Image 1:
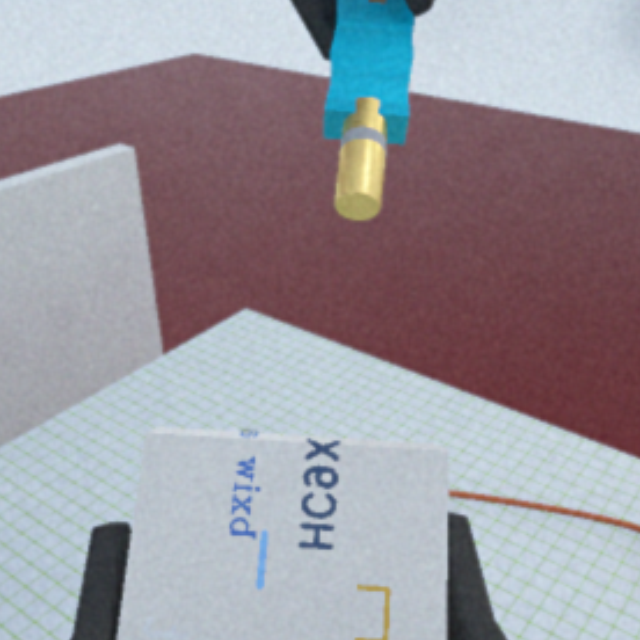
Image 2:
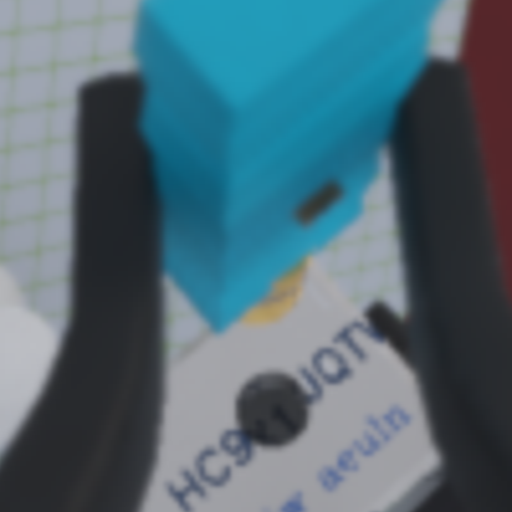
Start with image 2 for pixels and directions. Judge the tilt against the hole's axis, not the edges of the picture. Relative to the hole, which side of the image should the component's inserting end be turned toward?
Right
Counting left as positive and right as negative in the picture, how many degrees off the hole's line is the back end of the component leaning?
-2.4°
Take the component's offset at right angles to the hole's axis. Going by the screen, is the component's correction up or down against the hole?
The correction is down on the screen.
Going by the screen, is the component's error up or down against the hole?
The error is up on the screen.
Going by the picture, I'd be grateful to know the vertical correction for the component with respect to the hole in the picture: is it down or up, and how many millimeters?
Down, 5.6 mm
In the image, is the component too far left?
Yes
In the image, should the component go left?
No
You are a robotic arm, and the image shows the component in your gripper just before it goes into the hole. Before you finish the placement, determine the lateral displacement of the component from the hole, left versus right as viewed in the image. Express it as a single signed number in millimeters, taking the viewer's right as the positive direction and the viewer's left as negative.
-1.4 mm
